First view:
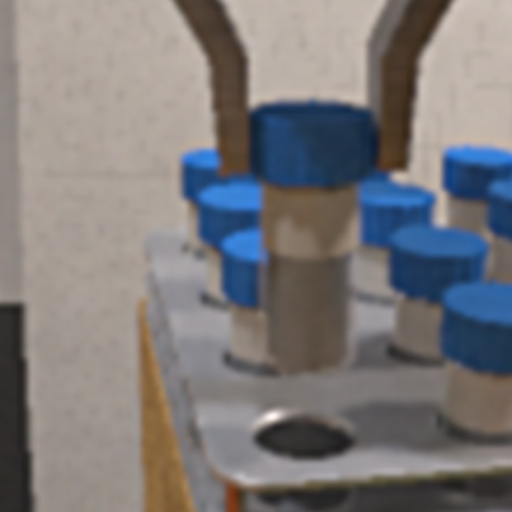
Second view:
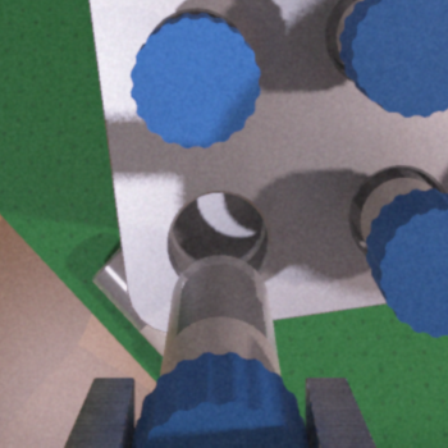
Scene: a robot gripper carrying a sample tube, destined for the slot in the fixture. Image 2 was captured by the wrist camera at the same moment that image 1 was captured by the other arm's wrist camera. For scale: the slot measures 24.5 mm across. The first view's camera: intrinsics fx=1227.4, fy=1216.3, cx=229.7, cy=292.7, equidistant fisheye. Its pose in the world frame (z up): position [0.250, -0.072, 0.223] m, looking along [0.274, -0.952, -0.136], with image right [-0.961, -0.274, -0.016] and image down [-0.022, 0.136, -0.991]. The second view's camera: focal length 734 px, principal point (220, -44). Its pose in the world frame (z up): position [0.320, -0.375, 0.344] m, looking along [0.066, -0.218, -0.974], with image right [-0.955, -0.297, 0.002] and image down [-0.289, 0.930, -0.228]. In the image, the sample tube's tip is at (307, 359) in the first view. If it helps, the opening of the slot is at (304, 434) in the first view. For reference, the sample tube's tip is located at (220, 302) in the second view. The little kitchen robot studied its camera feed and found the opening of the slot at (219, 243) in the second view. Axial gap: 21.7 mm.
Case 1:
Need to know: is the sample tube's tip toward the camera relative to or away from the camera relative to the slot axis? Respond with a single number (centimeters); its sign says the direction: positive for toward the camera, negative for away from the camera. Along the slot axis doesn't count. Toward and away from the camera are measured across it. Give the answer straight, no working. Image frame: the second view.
-0.44
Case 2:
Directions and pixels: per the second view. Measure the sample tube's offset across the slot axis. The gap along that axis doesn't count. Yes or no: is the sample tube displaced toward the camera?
No
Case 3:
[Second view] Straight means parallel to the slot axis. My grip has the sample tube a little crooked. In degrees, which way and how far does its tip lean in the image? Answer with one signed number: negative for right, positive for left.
-2°
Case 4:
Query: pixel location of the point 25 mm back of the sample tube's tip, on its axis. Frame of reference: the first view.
(309, 256)
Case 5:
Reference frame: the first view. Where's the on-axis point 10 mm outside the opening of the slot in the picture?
(306, 397)
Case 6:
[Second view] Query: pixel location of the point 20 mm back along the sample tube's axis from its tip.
(220, 351)
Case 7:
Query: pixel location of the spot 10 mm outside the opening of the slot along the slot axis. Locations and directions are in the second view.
(220, 259)
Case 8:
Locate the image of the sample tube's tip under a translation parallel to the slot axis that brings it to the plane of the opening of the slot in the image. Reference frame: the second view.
(217, 261)
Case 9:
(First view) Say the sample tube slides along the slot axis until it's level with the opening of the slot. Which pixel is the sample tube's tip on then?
(303, 443)
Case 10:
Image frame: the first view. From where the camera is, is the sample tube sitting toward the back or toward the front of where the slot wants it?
front
